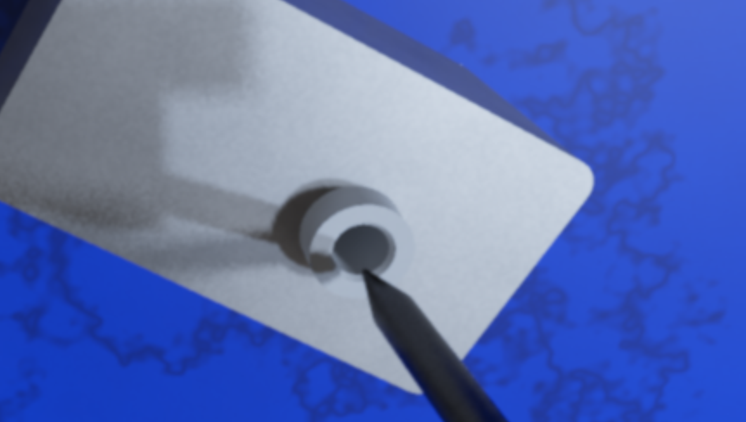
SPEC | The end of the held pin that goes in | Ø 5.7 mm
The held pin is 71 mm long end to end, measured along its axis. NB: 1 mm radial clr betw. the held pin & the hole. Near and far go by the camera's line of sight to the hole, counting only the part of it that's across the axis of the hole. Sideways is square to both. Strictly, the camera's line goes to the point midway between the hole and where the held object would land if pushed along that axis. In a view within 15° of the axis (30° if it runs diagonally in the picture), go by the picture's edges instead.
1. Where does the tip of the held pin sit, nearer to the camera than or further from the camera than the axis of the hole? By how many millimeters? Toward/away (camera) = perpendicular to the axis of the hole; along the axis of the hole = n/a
2 mm further
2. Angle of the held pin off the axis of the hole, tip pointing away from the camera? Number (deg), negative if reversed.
-6
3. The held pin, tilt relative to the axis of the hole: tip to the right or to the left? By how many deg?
5 degrees left
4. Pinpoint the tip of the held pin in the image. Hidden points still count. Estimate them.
(364, 271)
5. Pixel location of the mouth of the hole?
(362, 252)
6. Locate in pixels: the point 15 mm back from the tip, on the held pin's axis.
(419, 346)
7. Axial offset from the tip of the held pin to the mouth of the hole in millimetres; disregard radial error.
1 mm
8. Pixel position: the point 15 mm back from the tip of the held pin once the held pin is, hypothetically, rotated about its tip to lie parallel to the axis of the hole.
(404, 342)
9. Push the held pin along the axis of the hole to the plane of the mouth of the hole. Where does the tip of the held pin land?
(361, 265)
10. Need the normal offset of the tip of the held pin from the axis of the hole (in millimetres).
2
